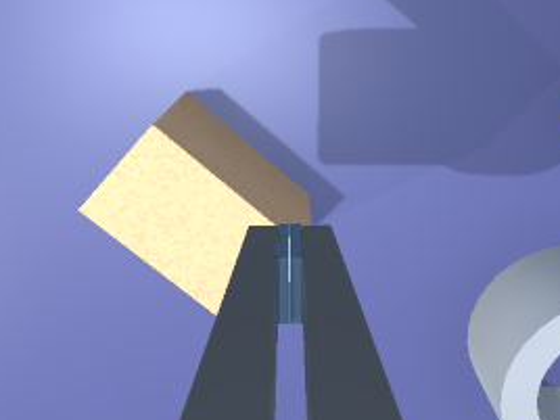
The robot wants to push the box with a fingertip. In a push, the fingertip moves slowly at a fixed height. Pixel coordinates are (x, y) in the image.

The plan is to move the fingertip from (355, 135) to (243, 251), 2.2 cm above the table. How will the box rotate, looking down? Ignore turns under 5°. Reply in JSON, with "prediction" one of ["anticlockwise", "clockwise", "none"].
{"prediction": "clockwise"}
